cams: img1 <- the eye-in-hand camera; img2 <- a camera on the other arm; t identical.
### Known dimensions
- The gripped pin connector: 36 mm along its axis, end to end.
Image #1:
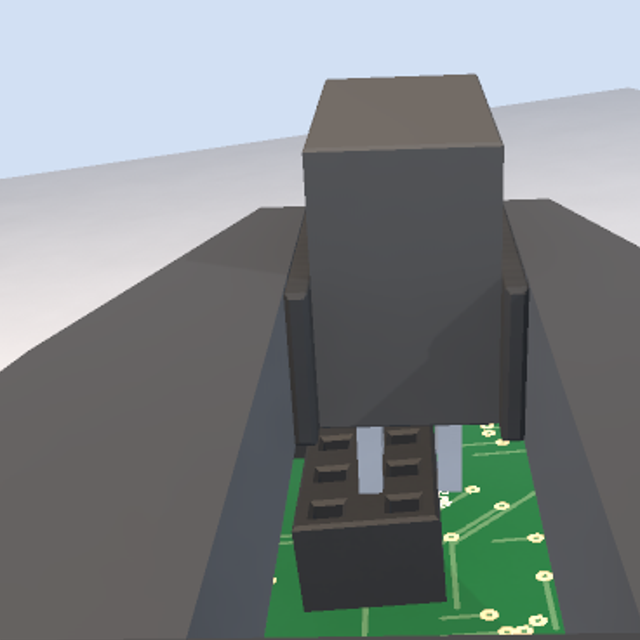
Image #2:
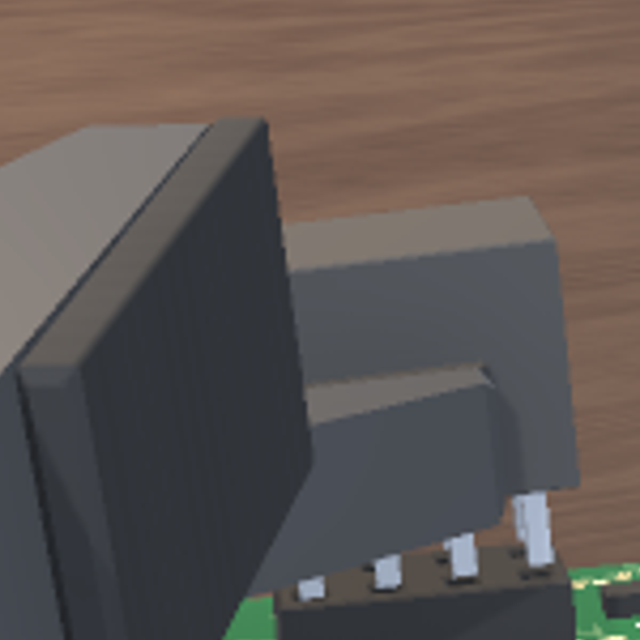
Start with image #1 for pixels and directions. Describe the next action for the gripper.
Tilt the gripped pin connector's top 4° left and 3° to the far side, pivoting on its leading end. Move the gripped pin connector 4.8 mm left. Then guide it straight in.

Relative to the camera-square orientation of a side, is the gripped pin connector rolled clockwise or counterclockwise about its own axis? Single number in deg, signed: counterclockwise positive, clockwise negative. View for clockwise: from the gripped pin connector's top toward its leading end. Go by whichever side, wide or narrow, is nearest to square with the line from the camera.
0

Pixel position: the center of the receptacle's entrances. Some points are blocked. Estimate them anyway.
(368, 454)

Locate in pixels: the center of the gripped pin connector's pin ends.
(409, 431)

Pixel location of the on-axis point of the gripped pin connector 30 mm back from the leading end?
(403, 167)

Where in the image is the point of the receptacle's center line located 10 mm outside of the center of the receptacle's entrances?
(359, 373)

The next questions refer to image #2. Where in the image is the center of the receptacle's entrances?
(420, 572)

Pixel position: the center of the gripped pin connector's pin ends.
(422, 563)

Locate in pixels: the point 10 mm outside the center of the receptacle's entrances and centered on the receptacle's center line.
(413, 483)

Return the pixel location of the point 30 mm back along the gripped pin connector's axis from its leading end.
(388, 292)

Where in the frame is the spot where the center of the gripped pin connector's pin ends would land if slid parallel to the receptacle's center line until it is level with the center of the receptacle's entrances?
(423, 585)

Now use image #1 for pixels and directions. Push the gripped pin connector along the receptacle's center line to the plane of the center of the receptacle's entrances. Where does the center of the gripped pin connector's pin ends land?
(411, 451)
